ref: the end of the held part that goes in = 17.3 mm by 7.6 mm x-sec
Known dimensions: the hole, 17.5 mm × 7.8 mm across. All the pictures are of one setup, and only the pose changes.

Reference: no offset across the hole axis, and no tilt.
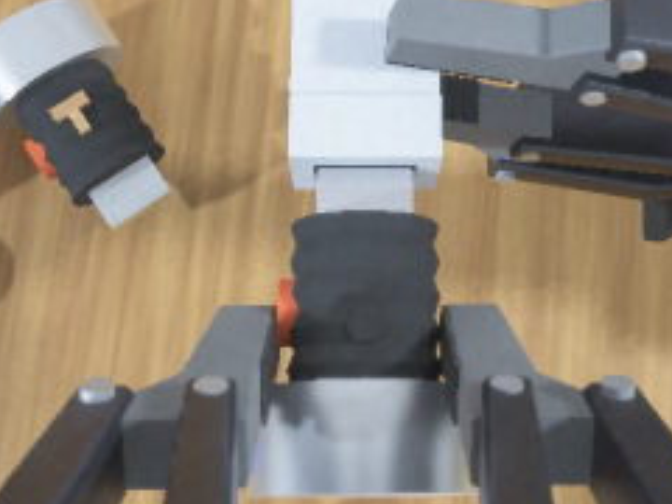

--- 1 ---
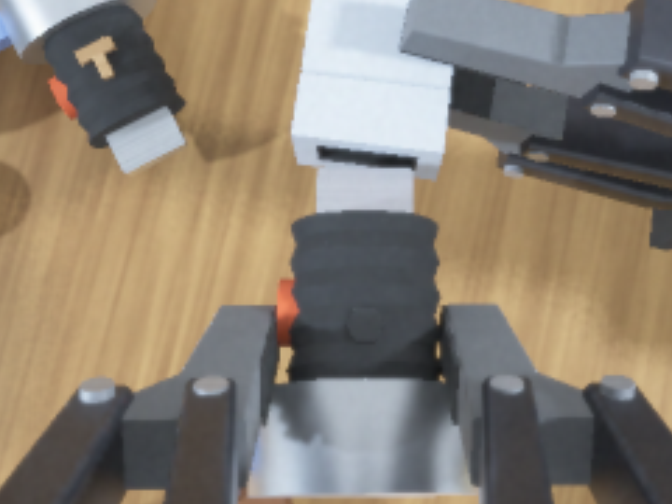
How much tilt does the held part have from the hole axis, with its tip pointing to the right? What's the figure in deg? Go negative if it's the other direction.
-7
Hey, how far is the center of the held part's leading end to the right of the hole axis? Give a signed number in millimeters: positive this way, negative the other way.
0.0
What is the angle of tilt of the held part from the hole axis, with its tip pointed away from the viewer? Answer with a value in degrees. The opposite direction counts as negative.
+4
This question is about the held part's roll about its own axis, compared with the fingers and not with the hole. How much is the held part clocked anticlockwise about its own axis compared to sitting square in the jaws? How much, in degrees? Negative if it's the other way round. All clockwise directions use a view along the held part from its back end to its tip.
0
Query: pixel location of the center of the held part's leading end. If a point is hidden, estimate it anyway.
(365, 174)

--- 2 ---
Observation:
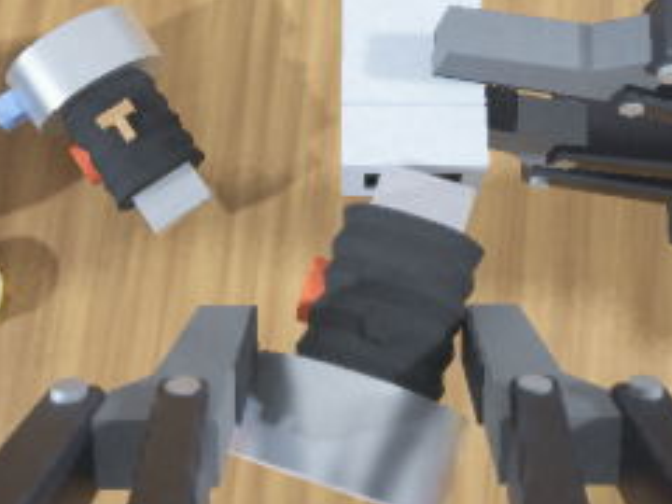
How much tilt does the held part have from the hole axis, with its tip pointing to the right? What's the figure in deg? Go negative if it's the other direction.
+18
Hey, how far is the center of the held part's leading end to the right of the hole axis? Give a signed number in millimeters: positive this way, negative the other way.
+3.2
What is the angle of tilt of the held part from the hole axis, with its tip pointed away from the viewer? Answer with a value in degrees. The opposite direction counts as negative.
+1
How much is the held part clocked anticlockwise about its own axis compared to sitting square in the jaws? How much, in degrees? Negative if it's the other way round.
0
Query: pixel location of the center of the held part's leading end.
(429, 182)

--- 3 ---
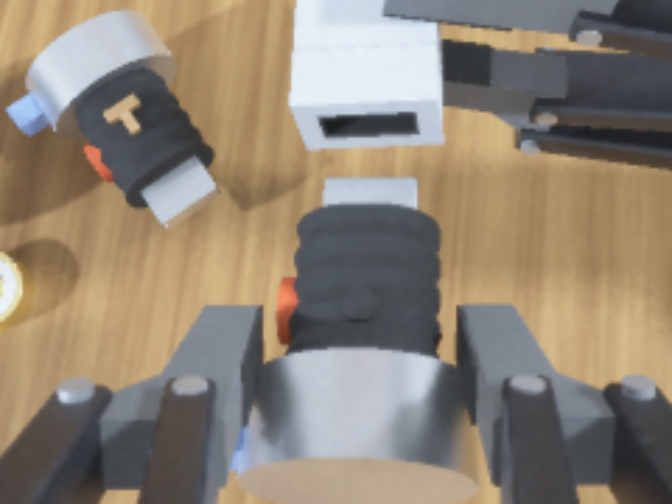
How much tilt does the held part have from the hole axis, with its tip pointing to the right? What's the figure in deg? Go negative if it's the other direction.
+1
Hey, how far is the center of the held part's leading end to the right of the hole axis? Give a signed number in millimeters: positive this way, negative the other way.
+0.8
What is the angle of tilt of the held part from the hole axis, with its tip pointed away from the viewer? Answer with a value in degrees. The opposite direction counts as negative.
+8
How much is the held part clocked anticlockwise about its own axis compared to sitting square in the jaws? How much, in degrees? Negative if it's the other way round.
+4
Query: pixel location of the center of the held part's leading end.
(372, 188)

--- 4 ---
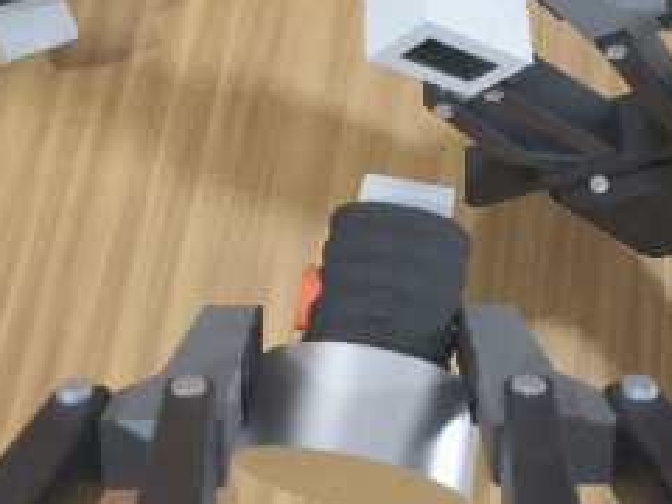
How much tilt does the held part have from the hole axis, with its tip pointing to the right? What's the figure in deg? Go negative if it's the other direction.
+11
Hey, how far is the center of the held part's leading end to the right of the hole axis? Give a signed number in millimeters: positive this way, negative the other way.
-9.3
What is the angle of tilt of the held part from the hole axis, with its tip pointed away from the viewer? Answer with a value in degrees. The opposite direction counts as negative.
+13
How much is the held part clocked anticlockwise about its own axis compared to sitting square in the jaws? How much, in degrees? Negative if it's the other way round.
-1
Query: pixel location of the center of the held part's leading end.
(409, 190)

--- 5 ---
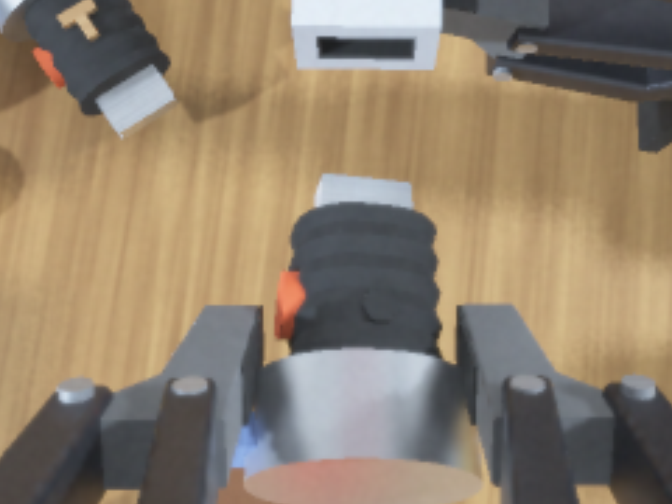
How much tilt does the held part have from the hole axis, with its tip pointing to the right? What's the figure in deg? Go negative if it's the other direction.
0
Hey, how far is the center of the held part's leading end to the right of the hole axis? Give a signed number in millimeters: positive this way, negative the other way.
-0.6
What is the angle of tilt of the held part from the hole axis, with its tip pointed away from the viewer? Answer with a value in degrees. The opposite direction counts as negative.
+13
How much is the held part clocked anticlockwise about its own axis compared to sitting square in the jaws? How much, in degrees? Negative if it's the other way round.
-12
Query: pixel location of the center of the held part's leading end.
(362, 187)

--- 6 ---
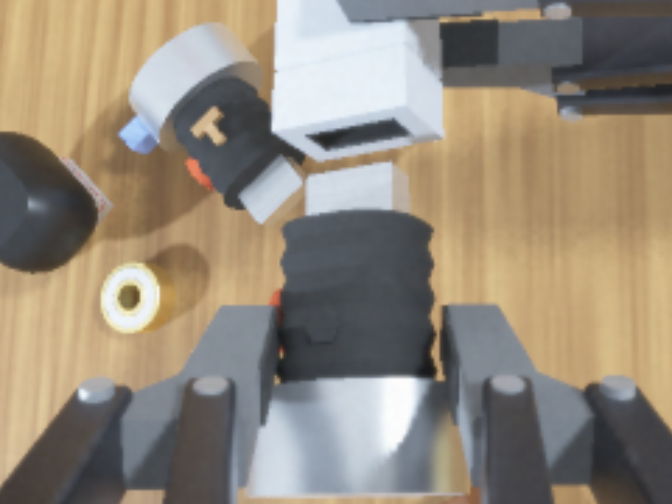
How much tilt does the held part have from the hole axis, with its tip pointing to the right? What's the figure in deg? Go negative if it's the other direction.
0
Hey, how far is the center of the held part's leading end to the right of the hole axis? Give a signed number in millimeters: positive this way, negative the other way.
-0.1
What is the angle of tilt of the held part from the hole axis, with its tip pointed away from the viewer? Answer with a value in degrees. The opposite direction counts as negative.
0
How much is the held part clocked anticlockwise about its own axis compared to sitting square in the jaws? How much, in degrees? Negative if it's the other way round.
+27
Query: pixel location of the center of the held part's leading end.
(358, 174)
